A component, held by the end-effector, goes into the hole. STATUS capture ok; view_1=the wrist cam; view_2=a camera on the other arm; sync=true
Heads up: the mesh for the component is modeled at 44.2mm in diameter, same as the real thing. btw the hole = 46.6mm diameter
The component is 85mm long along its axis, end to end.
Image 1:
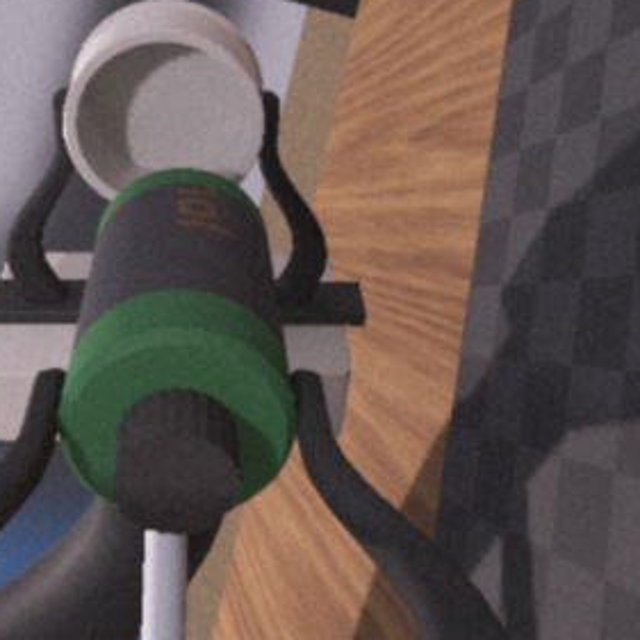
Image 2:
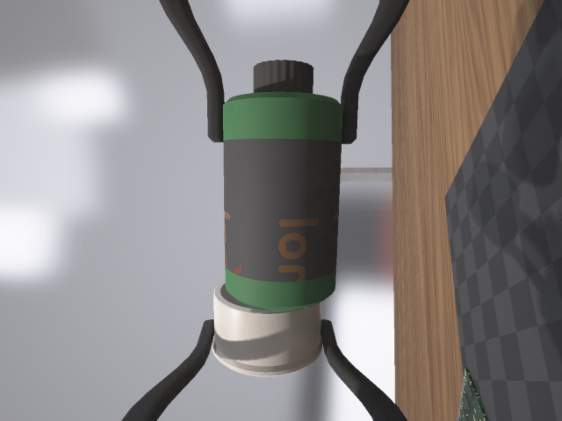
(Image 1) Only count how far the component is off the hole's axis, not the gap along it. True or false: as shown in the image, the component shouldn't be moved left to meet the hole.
False
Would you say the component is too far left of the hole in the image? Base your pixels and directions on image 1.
No
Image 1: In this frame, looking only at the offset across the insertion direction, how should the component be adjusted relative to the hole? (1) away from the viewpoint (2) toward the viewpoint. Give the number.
2
